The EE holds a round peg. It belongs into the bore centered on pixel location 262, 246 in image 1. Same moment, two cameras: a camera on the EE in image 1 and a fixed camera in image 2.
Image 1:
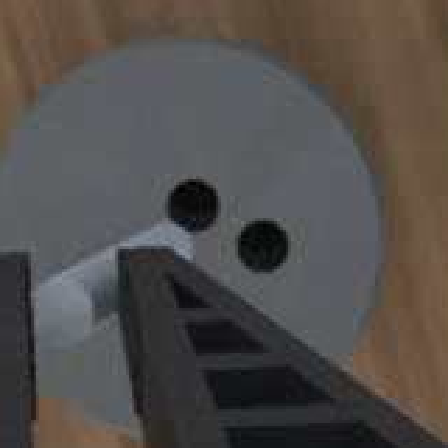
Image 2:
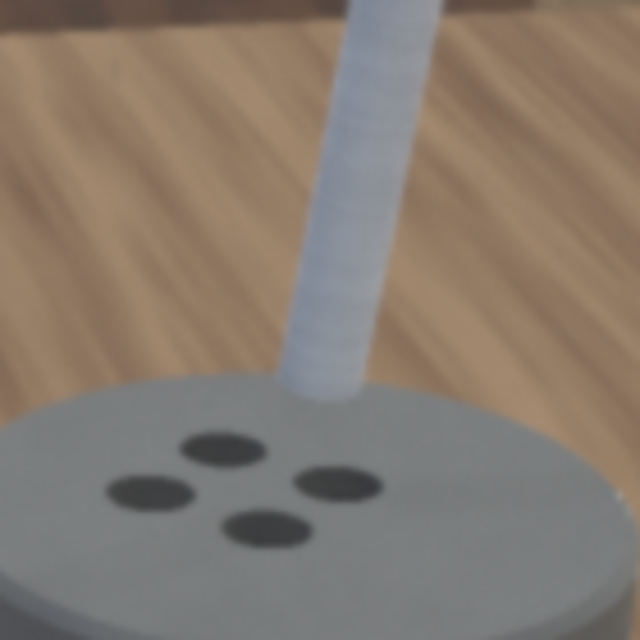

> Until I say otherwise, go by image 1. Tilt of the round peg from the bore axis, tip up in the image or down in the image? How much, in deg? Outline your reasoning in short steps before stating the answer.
Tip at [167, 248]
50 mm back along its center line: [100, 288]
If it were straight, that would be at [152, 298]
The difference has a component of 9.1 px up in the image
At about 9.37 px/mm, that's 9.1 / 9.37 = 1.0 mm
Its tail end leans asin(1.0 / 50) = 1° that way, so its tip points down in the image
=> down, 1°
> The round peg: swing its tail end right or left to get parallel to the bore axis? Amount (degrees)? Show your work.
Tip at [167, 248]
50 mm back along its center line: [100, 288]
If it were straight, that would be at [152, 298]
The difference has a component of 52.3 px left
At about 9.4 px/mm, that's 52.3 / 9.4 = 5.6 mm
Its tail end leans asin(5.6 / 50) = 6° that way, so its tip points right
=> right, 6°
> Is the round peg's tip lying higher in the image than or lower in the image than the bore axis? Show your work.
Tip at [167, 248], bore at [262, 246]
Gap along the axis ≈ 10.8 mm
Pushed straight in, it lands at [169, 239]
Its miss has a component of 6.3 px up in the image
Scale that way ≈ 7.35 px/mm
Offset = 6.3 / 7.35 = 0.9 mm
=> higher
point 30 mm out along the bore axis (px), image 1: [266, 272]
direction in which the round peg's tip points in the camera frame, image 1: [0.18, -0.20, 0.96]
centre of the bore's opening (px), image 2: [150, 493]
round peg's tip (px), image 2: [318, 382]
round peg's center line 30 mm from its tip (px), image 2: [393, 13]
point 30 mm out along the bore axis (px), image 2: [170, 134]
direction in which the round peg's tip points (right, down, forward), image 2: [-0.11, 0.85, 0.51]
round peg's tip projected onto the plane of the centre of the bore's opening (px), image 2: [309, 507]
